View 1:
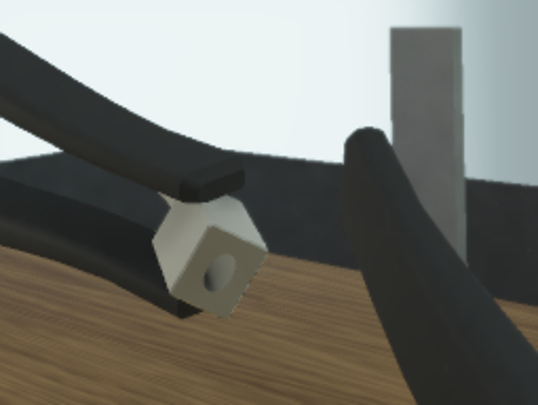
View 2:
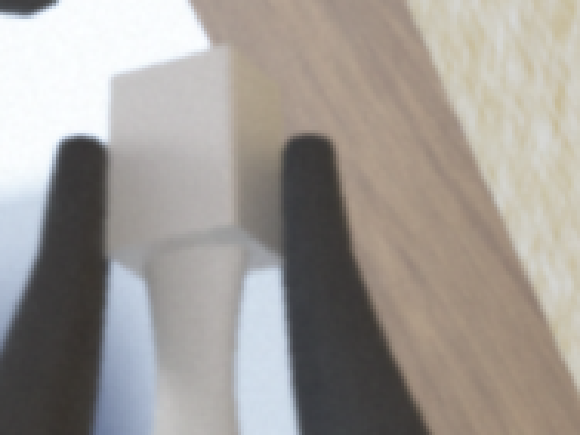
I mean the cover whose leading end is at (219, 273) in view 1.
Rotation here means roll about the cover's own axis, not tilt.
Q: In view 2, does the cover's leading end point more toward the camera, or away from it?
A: Away

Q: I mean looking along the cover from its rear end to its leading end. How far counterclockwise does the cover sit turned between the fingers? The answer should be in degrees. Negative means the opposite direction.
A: 29

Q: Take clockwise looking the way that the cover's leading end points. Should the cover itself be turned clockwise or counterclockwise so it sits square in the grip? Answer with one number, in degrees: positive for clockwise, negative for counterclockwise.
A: 29
